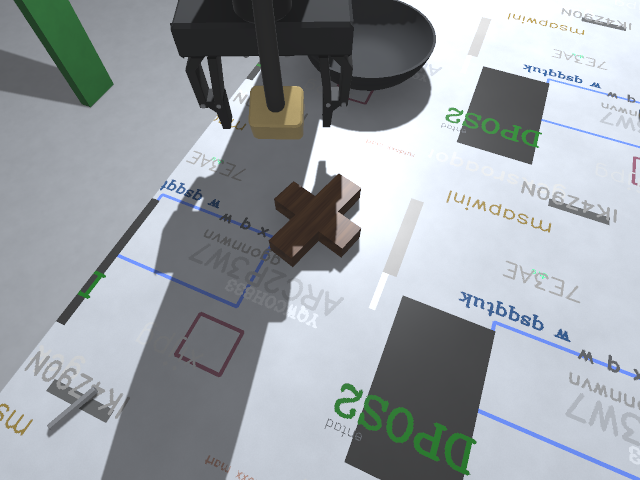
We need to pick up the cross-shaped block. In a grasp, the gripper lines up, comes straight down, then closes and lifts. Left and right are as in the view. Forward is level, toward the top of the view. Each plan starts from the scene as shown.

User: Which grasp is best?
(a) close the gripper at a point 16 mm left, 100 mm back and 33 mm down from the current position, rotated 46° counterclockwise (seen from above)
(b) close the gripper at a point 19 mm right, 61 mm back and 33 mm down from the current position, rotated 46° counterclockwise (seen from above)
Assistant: (b)

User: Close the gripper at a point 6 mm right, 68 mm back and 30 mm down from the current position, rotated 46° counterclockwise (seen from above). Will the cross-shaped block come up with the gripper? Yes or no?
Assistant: Yes

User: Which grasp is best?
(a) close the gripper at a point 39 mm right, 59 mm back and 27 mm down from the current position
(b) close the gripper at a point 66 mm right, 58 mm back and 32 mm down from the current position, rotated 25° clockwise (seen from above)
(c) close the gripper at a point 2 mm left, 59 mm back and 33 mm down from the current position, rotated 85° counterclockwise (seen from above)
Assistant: (b)

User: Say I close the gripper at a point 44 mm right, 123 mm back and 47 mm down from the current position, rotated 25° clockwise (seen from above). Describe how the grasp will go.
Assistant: A finger hits the table on the way in.

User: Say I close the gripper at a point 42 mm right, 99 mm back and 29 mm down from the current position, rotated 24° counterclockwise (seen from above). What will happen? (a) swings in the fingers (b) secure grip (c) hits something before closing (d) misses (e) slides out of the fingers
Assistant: c

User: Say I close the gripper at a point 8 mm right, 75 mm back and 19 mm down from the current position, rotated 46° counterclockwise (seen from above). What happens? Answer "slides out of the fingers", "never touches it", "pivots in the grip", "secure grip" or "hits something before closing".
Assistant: never touches it

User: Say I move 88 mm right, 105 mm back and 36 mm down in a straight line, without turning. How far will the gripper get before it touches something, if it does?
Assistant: About 88 mm
